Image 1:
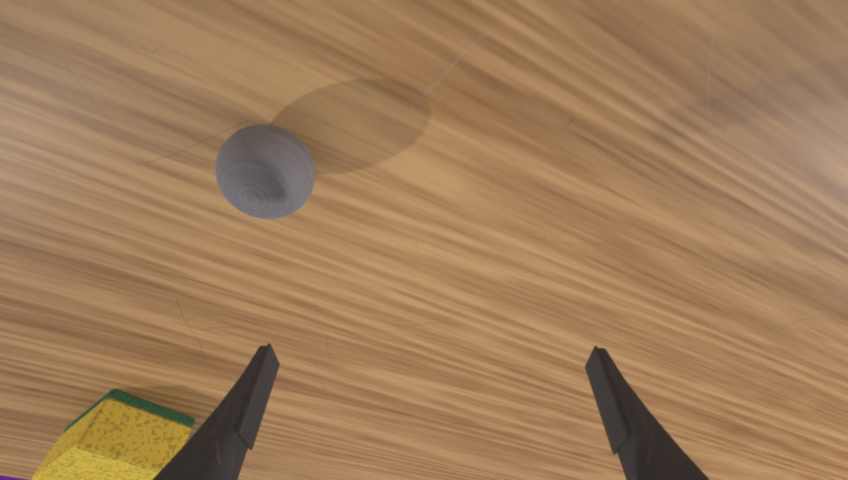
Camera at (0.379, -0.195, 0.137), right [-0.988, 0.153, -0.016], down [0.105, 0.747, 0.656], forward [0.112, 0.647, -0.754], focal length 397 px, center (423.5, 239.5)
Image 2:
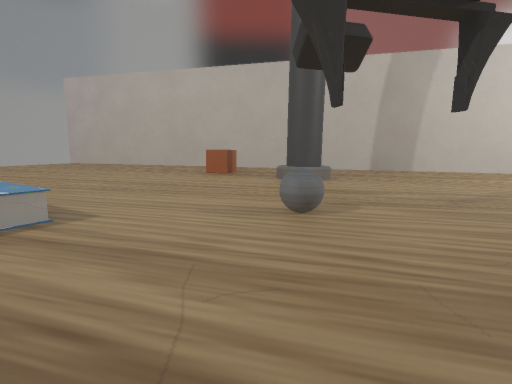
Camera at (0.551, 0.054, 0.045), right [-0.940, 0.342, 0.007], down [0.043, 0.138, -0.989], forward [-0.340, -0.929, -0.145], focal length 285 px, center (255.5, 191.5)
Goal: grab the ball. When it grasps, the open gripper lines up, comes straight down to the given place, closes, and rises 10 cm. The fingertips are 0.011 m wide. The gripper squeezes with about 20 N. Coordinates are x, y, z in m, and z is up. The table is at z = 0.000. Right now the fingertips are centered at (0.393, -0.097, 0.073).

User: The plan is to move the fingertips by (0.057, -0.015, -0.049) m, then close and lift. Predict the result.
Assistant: A finger catches its edge, and pushes it aside.

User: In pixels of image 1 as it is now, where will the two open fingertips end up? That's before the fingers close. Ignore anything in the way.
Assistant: (155, 226) and (395, 227)

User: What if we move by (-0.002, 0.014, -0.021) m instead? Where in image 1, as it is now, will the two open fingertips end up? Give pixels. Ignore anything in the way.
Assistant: (314, 323) and (571, 325)
